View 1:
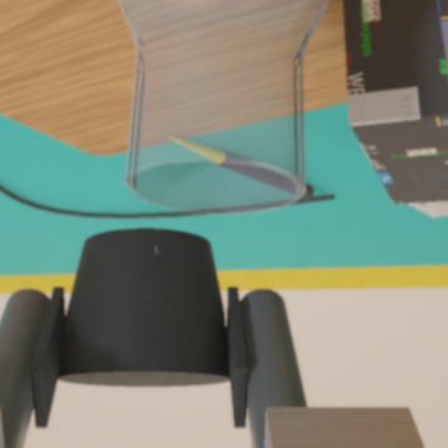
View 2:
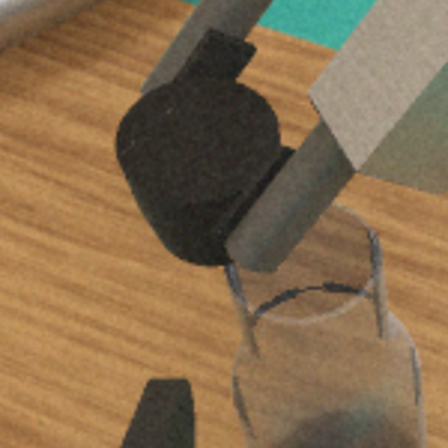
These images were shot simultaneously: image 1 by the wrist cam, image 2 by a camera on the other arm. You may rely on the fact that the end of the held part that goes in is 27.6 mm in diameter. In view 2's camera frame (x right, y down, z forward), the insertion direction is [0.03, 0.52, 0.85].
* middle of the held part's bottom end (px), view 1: [147, 245]
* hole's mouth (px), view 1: [214, 190]
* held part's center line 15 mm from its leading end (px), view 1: [145, 331]
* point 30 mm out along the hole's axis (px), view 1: [208, 378]
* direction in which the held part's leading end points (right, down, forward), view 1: [0.00, -0.89, 0.46]
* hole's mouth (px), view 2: [302, 258]
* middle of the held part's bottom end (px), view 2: [216, 217]
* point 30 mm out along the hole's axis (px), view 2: [282, 151]
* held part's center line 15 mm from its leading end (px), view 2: [204, 166]
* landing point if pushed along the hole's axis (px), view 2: [222, 241]
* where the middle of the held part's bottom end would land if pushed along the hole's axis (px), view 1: [150, 206]

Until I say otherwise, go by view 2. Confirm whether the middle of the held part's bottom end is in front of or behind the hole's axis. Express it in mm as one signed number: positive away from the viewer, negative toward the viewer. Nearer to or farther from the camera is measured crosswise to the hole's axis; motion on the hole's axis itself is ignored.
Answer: +8.4

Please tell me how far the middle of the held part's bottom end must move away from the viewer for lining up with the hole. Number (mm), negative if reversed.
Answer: -8.4

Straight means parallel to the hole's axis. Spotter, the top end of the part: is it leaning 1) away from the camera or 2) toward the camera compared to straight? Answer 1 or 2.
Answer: 2

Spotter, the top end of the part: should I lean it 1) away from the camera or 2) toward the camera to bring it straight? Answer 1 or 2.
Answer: 1

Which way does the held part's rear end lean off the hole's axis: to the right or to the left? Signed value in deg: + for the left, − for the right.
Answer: -1

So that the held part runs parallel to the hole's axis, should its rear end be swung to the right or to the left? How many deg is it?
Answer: 1 degree left

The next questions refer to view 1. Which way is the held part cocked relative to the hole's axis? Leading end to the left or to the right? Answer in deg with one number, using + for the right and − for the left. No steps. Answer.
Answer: -3

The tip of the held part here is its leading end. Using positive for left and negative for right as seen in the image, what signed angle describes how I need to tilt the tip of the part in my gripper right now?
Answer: -3°
